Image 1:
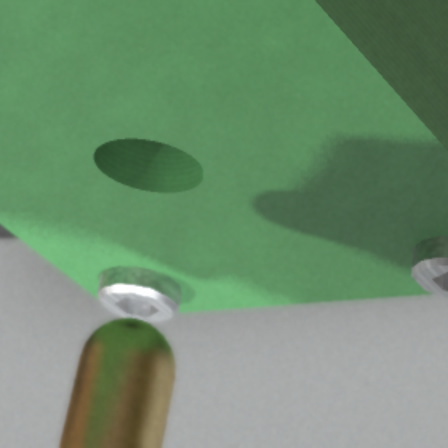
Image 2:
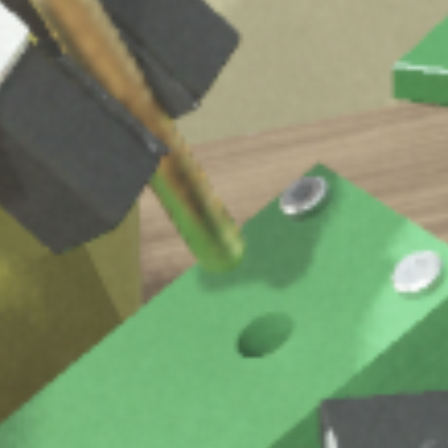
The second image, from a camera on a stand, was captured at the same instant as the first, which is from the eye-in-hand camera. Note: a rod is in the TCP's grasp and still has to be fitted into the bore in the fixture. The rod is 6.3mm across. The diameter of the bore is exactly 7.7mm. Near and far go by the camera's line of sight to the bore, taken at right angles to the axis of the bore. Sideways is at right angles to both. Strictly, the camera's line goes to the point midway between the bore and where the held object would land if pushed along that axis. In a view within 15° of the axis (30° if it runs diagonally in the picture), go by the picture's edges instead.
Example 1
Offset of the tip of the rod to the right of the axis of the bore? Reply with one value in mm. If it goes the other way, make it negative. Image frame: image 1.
1.1

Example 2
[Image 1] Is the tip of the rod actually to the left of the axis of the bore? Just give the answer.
No

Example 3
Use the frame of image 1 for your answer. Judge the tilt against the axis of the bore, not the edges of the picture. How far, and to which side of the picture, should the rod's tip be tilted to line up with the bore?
2.1° to the left

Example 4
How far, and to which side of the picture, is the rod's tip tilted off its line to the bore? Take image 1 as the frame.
2.1° to the right
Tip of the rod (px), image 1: [137, 322]
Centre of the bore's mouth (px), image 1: [148, 166]
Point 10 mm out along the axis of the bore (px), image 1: [123, 304]
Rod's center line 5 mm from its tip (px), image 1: [120, 398]
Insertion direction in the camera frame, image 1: [0.19, -0.78, 0.60]
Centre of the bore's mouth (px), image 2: [265, 334]
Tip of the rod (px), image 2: [230, 265]
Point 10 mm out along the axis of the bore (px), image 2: [228, 277]
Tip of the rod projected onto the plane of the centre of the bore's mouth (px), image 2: [269, 327]
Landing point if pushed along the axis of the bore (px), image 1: [163, 173]
